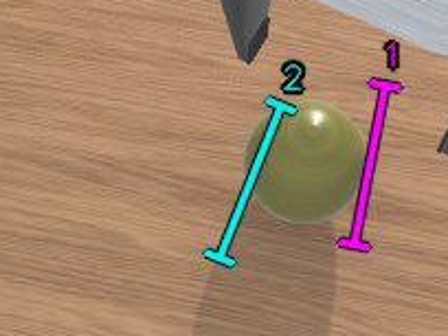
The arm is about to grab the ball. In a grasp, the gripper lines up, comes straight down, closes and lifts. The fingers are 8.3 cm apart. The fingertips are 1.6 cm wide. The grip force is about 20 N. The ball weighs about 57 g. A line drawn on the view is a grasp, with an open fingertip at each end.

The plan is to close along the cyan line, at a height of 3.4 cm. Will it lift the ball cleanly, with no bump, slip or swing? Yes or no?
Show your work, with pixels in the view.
Open fingertips: [219, 258] and [281, 105]
Way in: a finger hits the ball at [299, 100].
Answer: No
